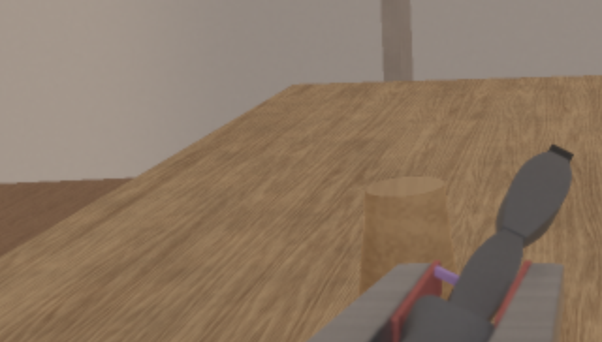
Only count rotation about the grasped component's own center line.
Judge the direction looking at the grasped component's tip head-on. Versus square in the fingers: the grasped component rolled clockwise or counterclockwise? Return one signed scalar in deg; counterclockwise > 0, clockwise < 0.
28
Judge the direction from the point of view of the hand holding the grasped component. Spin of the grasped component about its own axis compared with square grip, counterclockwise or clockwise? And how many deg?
28 deg clockwise
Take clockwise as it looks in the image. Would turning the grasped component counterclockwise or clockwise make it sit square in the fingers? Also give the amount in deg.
28 deg counterclockwise
